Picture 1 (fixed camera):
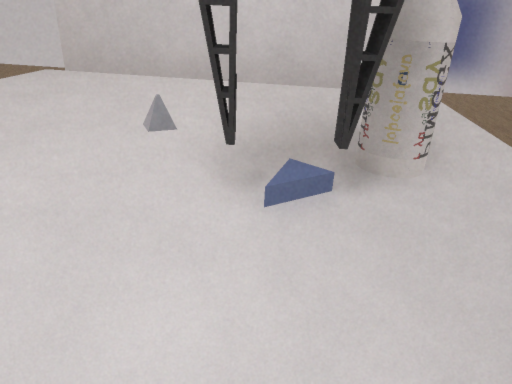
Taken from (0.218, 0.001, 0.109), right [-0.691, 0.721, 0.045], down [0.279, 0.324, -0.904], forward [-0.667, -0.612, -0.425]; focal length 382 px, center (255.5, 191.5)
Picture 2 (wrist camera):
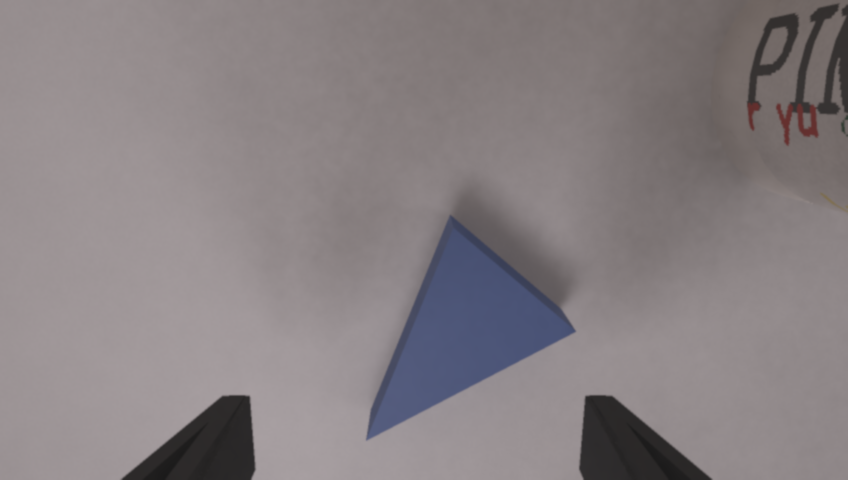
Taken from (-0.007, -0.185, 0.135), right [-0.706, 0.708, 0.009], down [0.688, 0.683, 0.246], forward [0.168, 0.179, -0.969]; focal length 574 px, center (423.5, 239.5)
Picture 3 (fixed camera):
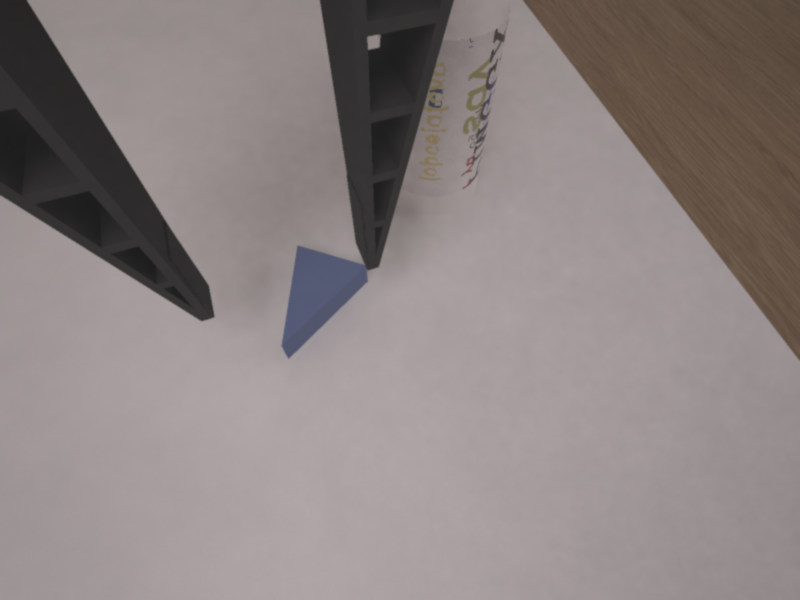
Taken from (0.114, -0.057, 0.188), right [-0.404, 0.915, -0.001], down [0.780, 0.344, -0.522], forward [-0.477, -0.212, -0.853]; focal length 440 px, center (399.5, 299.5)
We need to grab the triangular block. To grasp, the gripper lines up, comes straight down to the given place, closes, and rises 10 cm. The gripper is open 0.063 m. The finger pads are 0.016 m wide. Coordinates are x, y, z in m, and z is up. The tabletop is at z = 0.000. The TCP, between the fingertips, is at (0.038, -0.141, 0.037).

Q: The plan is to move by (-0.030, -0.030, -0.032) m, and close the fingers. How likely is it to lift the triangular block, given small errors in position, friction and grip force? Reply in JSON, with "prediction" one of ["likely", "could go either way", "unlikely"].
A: {"prediction": "unlikely"}
